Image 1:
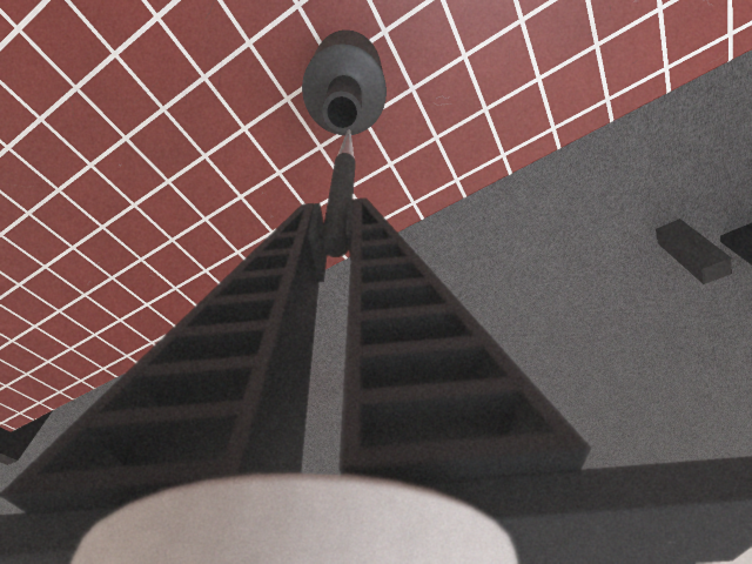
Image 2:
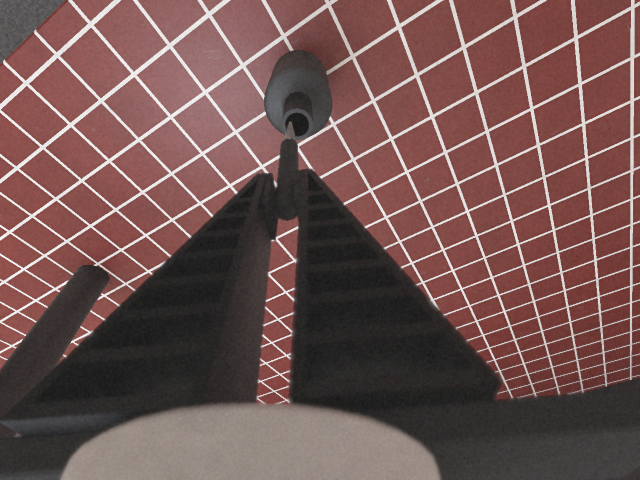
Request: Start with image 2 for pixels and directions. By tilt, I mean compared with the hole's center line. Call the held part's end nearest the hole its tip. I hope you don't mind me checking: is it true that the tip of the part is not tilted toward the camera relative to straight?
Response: Yes

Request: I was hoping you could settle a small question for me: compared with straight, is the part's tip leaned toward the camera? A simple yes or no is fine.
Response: No

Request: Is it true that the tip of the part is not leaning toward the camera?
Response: Yes

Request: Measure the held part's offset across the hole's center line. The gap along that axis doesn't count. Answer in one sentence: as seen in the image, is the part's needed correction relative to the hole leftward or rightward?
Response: Its needed correction is rightward.

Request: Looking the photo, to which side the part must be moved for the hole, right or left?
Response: Right

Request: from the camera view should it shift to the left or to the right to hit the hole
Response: to the right

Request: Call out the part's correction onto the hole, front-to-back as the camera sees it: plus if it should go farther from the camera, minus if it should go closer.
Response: +5 mm
